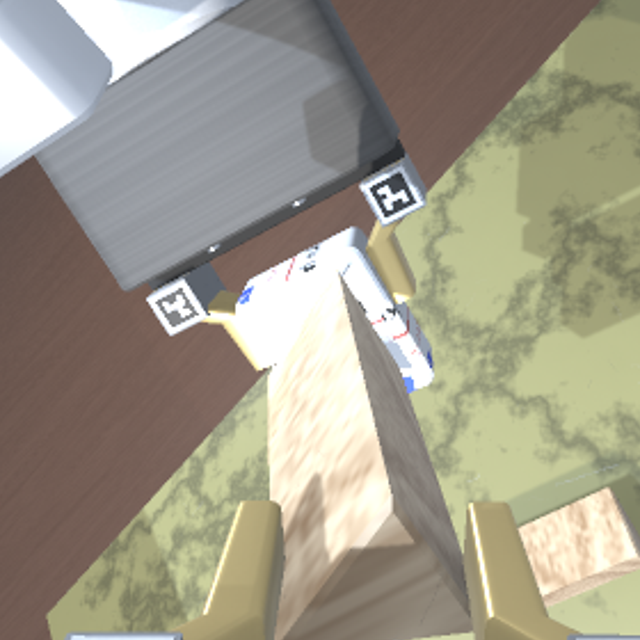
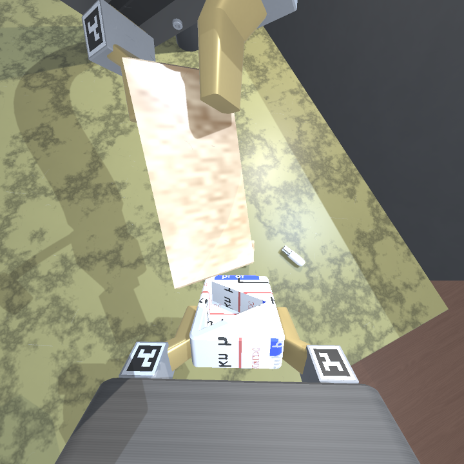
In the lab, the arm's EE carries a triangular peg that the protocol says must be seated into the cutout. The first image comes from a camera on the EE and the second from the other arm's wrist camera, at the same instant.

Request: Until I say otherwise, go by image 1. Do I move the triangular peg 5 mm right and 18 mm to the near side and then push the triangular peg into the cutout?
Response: Not yet. That move goes the wrong way. Swing the triangular peg's rear end 11° left, pivoting on its tip. Move the triangular peg 5 mm right and 18 mm to the far side. Then slide it straight in.
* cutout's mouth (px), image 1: [350, 335]
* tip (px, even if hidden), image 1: [335, 337]
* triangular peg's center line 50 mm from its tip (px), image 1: [357, 453]
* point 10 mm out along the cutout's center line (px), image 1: [348, 350]
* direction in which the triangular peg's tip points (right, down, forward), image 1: [-0.14, -0.38, 0.92]
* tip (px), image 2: [210, 269]
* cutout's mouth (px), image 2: [226, 300]
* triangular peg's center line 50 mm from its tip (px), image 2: [192, 171]
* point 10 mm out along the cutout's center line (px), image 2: [226, 287]
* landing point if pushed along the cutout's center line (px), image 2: [212, 319]
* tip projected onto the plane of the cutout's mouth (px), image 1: [344, 289]
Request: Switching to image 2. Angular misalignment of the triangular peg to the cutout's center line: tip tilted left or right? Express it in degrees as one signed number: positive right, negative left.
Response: +7
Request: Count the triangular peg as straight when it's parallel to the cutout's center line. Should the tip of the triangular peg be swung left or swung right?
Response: It should be swung left.
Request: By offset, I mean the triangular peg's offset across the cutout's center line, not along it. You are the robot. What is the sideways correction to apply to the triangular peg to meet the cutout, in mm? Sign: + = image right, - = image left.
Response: +9 mm
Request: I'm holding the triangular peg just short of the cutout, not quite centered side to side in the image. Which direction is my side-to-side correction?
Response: Rightward.
